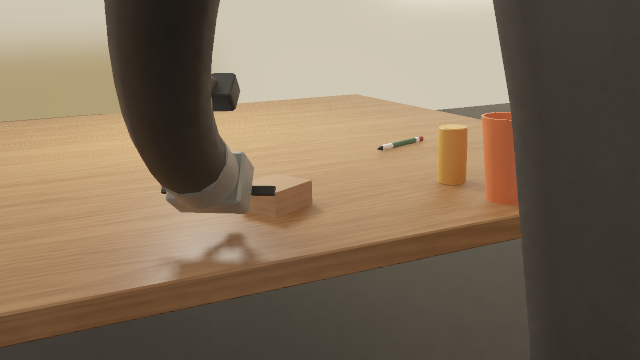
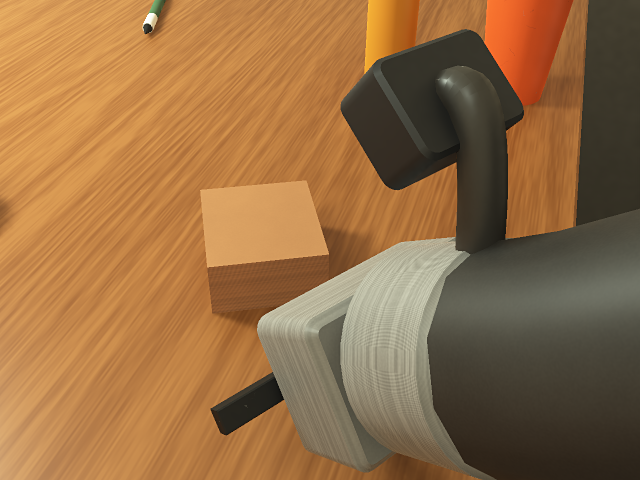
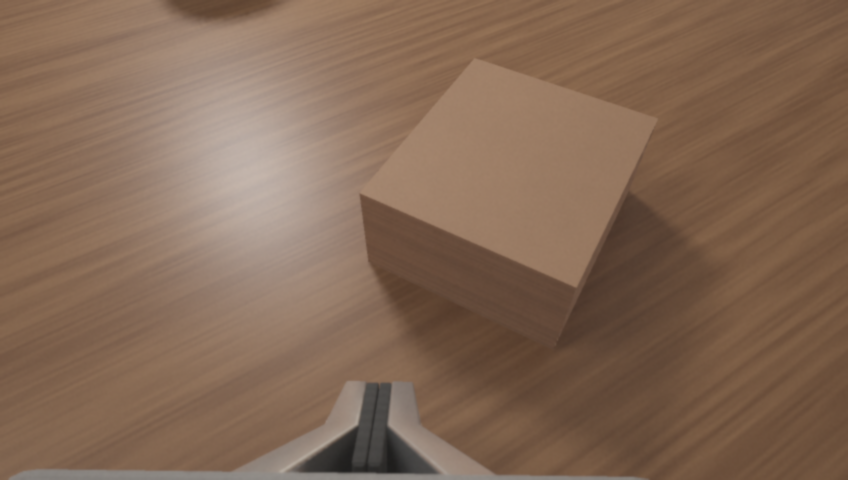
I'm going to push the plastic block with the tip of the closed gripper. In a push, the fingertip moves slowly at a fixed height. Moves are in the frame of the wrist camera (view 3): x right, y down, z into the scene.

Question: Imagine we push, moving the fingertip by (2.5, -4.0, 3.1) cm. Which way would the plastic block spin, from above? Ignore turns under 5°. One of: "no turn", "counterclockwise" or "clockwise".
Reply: no turn
